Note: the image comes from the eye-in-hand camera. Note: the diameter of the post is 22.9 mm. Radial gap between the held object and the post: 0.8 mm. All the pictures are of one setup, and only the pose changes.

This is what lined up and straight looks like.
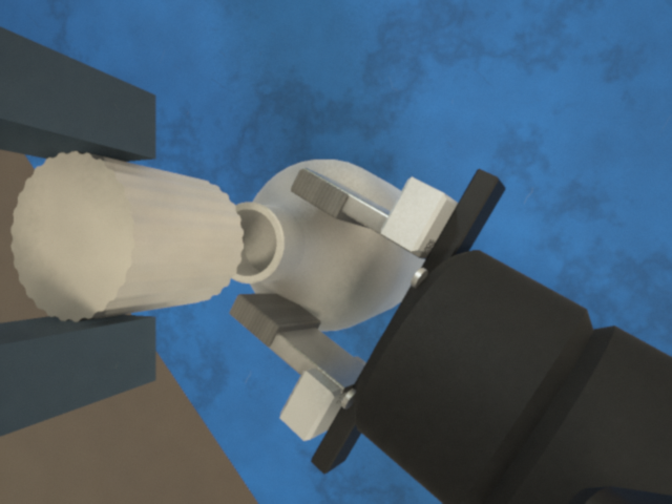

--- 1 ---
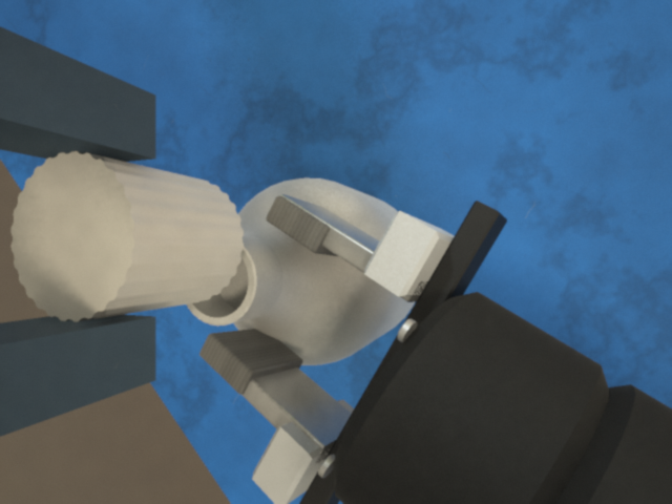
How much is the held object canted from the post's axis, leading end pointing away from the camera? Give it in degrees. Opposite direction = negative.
0.0
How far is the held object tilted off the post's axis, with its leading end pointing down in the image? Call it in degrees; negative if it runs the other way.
0.0

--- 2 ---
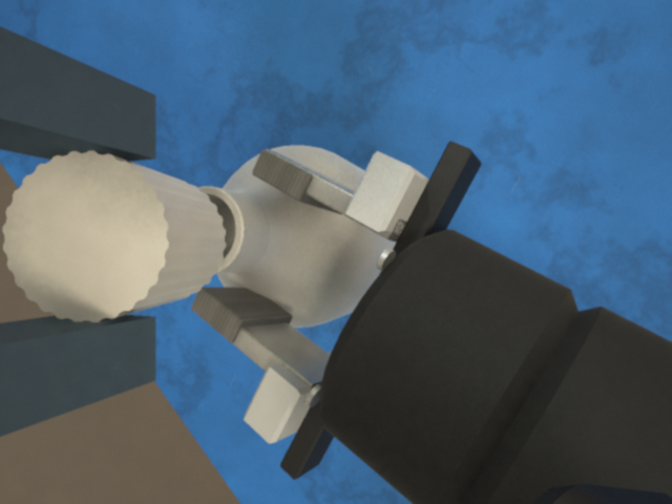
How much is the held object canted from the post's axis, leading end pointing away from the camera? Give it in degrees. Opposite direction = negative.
17.1

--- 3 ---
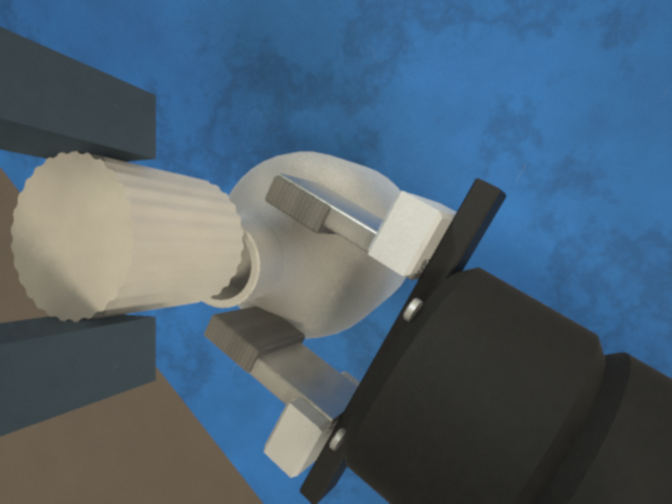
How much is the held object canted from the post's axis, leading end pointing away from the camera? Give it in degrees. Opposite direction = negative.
-1.1
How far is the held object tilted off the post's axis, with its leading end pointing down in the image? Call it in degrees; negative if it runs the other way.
5.4

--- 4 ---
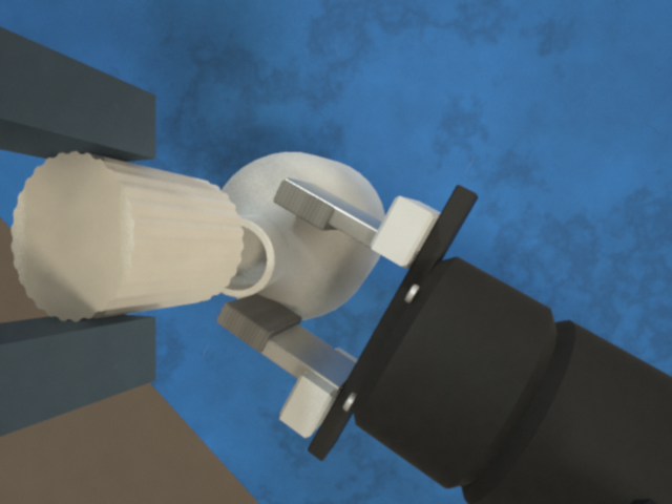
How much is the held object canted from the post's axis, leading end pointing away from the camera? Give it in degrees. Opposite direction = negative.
-7.2
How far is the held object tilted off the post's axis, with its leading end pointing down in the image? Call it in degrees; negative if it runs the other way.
10.0

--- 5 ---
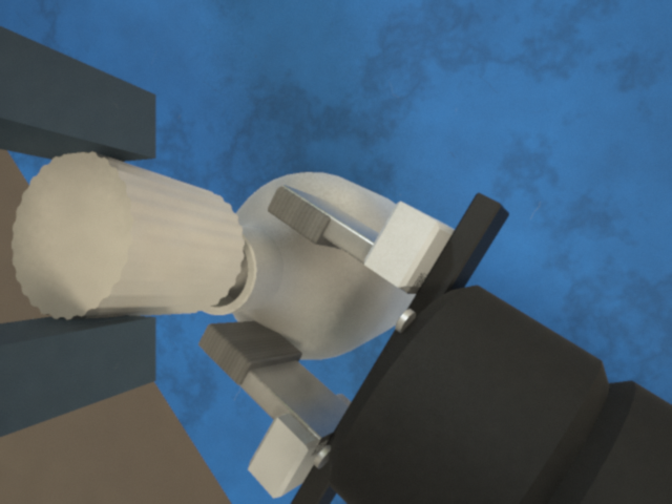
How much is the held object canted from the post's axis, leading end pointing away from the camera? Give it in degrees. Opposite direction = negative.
-0.2
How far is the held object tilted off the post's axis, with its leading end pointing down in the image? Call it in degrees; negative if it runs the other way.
4.4

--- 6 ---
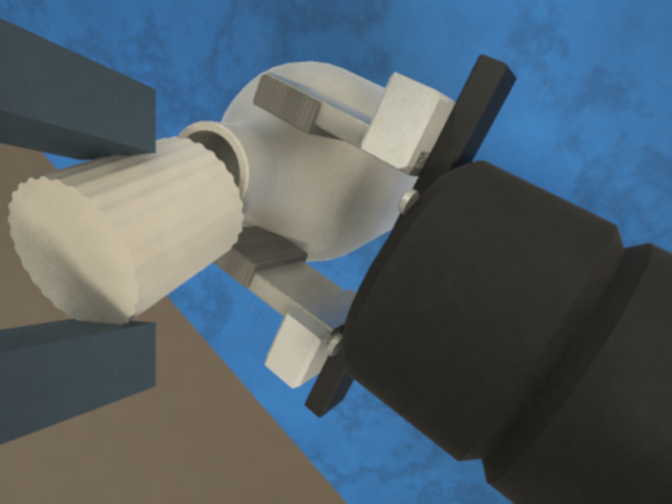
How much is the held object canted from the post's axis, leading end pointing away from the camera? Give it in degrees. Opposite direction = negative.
-2.1
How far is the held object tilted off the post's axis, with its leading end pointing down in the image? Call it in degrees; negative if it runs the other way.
-13.0

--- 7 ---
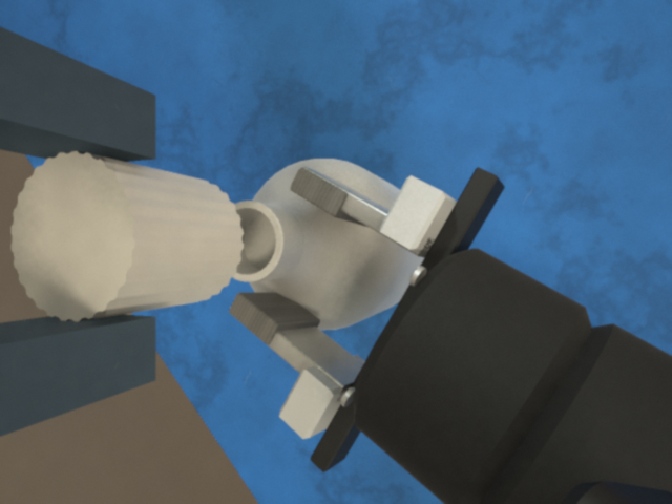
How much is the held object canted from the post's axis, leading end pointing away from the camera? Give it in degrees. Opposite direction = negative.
0.2
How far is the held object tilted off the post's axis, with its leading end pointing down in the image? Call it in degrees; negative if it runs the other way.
-0.1
